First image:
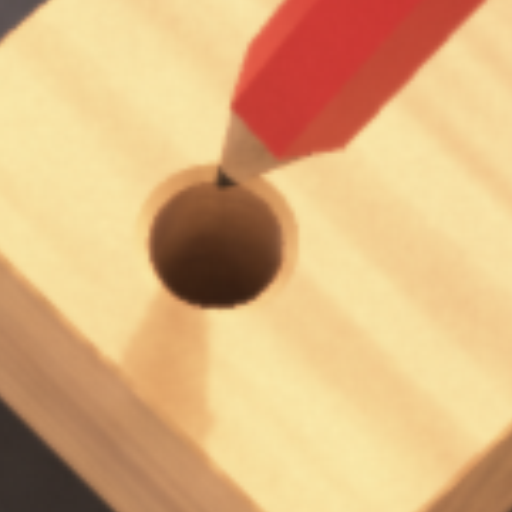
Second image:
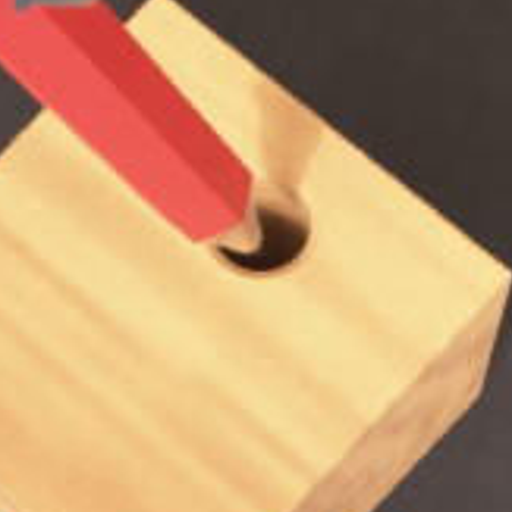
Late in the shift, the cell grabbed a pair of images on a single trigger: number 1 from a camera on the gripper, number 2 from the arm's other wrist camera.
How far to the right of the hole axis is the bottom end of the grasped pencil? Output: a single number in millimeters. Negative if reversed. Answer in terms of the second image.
0
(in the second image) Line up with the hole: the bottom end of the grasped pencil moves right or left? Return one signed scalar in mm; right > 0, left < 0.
0
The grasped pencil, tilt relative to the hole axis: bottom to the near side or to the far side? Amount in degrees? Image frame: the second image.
0 deg
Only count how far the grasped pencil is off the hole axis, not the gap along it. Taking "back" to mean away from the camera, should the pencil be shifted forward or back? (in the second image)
back
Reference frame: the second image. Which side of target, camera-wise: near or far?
Near.
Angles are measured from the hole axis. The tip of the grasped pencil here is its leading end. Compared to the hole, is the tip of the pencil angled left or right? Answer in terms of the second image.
Right.
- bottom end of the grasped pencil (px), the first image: (221,182)
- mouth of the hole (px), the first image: (216,241)
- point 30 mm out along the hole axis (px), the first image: (224,106)
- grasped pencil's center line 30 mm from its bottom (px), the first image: (341,45)
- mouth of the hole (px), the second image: (260,221)
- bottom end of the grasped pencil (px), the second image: (260,251)
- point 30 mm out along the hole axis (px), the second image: (255,115)
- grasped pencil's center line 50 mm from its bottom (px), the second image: (101,85)
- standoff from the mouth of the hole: 2 mm
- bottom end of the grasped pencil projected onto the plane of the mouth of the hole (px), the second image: (260,258)
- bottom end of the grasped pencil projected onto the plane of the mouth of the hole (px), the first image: (221,191)
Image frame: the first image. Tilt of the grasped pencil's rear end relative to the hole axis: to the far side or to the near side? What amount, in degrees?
far side, 1 deg
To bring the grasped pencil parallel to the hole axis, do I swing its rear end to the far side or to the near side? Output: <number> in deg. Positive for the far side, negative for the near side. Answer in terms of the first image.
-1
